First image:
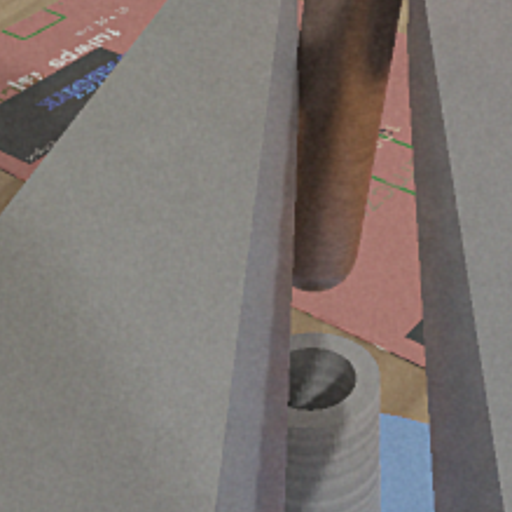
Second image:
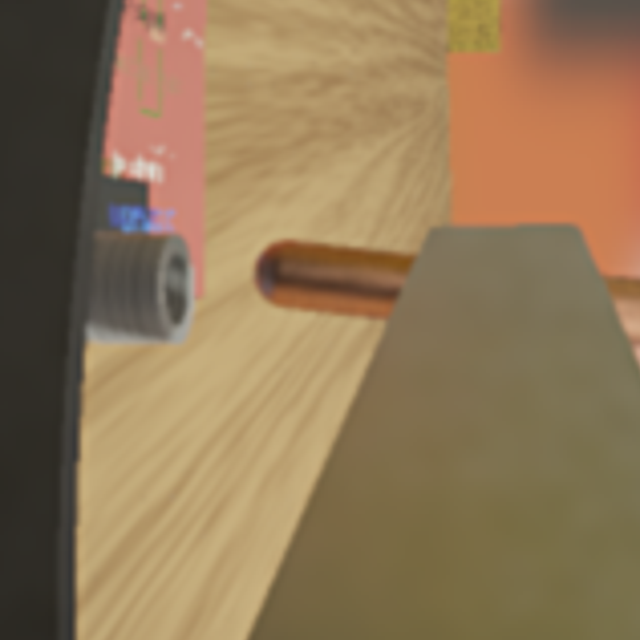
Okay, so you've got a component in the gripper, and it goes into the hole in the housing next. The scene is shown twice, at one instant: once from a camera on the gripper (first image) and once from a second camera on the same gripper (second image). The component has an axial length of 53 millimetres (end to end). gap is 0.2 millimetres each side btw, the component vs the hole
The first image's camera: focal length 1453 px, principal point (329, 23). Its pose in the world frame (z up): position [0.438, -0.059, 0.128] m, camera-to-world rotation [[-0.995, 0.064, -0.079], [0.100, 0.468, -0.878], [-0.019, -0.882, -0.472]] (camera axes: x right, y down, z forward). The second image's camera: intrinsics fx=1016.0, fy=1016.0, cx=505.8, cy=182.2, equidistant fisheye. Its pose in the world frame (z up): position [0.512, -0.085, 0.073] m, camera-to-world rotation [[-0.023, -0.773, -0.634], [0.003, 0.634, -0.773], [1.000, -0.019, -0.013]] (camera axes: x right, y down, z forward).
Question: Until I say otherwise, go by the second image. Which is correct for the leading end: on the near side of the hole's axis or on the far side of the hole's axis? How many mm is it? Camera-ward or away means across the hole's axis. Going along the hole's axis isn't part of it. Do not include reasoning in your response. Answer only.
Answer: 2.7 mm to the far side
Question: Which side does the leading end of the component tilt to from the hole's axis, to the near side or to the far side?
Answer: Near side
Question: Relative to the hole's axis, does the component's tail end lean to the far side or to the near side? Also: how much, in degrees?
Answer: 5° to the far side
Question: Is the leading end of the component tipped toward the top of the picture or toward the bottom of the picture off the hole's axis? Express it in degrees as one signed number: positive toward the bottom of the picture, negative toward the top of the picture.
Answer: -7
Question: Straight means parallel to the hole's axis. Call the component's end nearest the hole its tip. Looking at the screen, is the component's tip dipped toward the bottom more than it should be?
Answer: No
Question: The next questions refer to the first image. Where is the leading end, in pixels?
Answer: (308, 281)
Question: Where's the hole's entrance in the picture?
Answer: (311, 378)
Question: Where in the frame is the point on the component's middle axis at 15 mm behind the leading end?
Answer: (329, 149)
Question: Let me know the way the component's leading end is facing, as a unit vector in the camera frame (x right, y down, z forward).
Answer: [-0.13, 0.87, 0.48]
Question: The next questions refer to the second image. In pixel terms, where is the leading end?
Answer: (254, 270)
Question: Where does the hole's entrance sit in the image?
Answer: (177, 288)
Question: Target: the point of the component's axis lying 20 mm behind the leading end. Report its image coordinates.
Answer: (422, 289)
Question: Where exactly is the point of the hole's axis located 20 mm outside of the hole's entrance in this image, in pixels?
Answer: (343, 288)
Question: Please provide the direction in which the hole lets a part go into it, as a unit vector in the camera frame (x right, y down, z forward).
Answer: [-1.00, 0.02, 0.01]
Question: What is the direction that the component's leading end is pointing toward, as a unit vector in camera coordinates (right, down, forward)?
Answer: [-0.99, -0.11, -0.06]
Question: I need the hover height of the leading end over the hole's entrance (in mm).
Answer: 8.8
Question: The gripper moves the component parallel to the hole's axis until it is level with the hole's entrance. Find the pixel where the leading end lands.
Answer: (184, 270)
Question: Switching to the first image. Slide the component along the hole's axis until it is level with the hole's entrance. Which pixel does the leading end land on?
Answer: (311, 353)
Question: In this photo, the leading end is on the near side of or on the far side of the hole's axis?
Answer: Far side
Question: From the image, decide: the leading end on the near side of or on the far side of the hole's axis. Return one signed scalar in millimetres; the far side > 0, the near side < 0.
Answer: +3.5
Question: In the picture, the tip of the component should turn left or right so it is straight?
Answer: right
